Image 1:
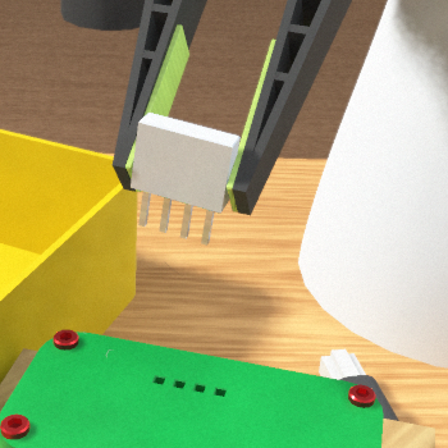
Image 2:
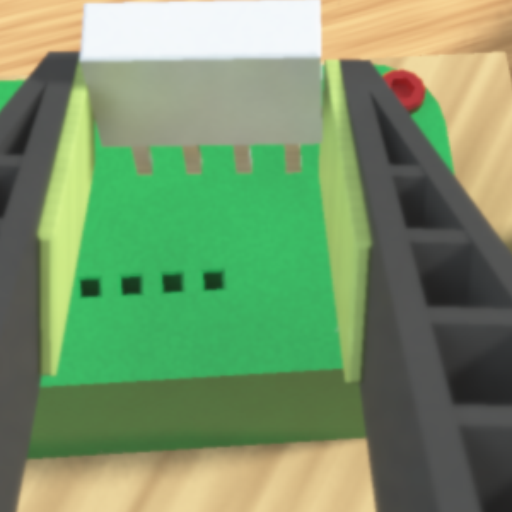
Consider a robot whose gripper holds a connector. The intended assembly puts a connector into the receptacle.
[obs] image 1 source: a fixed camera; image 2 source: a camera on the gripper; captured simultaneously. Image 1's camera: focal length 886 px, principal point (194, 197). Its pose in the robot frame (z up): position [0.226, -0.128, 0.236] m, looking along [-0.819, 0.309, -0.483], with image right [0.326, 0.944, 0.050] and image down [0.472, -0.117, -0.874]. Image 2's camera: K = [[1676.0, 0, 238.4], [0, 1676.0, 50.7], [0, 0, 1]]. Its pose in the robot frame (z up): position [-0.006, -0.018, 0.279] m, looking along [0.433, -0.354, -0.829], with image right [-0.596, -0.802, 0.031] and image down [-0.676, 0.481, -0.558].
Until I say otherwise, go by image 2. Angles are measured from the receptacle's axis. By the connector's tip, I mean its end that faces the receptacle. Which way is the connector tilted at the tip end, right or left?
Right
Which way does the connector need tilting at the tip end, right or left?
Left
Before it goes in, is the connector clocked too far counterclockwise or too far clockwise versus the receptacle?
clockwise
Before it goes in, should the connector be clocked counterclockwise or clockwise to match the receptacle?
counterclockwise
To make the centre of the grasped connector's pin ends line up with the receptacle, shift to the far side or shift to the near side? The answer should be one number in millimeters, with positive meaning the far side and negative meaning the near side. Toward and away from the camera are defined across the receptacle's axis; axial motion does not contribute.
5.6
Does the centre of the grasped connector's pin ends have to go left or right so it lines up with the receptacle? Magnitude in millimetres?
left, 7.5 mm
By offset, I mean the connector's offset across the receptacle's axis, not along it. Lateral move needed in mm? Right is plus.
-7.5 mm
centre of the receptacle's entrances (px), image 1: (189, 385)
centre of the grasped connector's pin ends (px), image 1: (173, 233)
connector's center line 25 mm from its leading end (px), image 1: (188, 134)
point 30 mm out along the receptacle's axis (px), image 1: (196, 283)
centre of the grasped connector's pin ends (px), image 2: (219, 167)
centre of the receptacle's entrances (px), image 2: (151, 283)
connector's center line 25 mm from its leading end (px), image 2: (201, 37)
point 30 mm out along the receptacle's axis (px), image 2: (148, 160)
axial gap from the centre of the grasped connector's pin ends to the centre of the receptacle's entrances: 38.3 mm
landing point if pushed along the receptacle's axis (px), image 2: (212, 324)
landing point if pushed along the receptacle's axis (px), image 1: (167, 364)
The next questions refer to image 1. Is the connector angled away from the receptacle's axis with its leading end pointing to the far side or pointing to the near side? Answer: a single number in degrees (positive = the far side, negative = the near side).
-1
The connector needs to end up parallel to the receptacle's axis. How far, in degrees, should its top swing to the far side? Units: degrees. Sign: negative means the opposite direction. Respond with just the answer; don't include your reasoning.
-1
